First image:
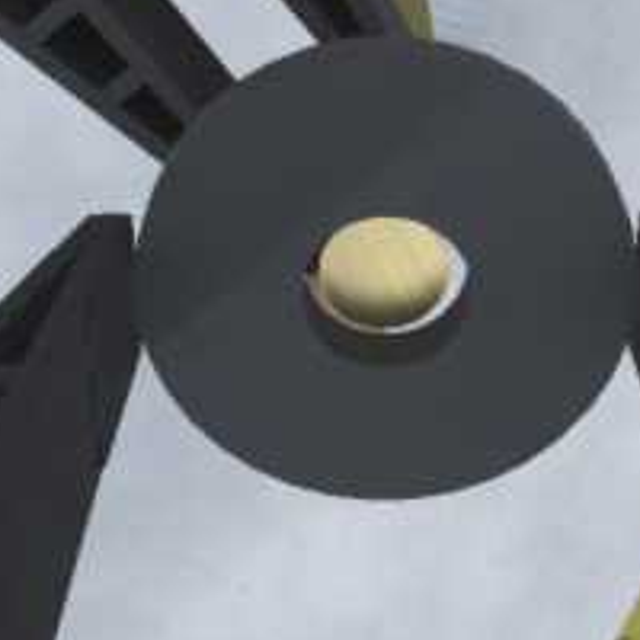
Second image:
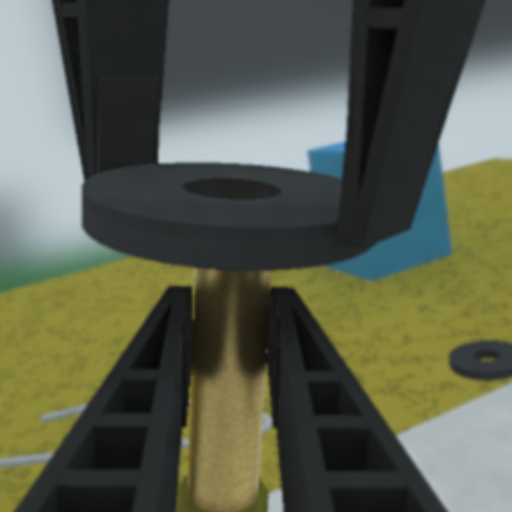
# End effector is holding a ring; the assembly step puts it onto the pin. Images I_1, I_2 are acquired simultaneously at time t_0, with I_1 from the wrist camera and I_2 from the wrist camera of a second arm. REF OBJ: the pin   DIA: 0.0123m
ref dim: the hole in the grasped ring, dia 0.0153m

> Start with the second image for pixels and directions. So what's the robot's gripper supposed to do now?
It's lined up and straight, so push it straight on.
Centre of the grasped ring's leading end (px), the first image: [385, 262]
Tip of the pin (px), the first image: [384, 272]
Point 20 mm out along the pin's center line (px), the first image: [387, 399]
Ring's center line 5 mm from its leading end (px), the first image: [386, 290]
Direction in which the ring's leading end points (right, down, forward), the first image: [-0.01, -0.34, 0.94]
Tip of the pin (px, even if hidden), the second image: [235, 224]
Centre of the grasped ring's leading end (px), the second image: [230, 224]
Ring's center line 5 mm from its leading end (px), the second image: [232, 192]
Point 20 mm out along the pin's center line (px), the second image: [242, 94]
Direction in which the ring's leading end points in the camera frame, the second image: [-0.05, 0.97, 0.24]
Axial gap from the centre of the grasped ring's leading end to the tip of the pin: 0.2 mm
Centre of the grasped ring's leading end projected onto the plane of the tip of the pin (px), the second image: [230, 225]
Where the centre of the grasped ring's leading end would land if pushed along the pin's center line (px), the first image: [385, 261]
